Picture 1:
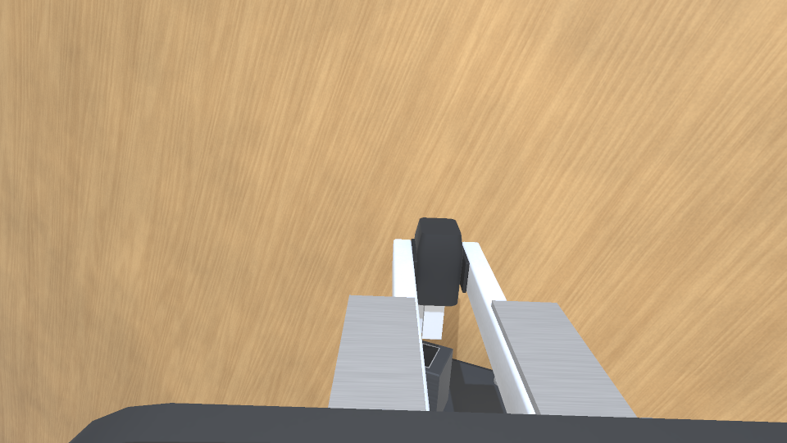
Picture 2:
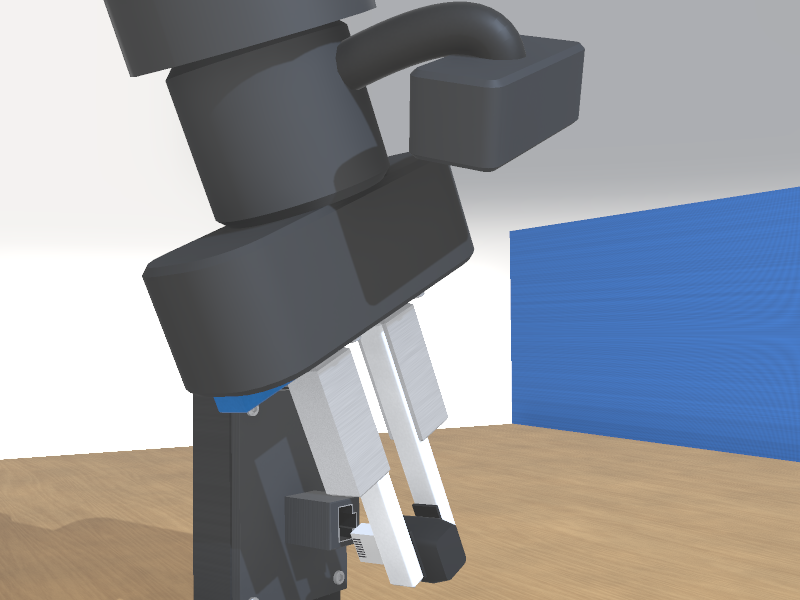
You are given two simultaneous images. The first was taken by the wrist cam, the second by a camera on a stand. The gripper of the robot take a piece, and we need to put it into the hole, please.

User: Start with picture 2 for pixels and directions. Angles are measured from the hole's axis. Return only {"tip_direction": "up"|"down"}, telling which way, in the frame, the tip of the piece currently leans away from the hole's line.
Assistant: {"tip_direction": "down"}
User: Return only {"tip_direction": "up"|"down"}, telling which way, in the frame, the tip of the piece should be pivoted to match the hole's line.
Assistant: {"tip_direction": "up"}
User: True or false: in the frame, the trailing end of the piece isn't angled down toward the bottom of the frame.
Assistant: True
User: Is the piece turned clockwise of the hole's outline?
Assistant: No.
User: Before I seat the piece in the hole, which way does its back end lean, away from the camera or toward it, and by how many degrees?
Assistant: Toward the camera, by 1.8 degrees.
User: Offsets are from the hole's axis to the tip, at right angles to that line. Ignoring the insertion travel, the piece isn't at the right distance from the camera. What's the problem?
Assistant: It's too far from the camera.
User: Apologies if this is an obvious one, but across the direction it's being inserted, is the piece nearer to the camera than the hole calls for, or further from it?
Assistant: further
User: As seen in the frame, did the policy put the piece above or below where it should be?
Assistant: Below
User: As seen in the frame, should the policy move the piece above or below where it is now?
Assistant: Above
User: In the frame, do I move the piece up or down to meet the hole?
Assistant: up
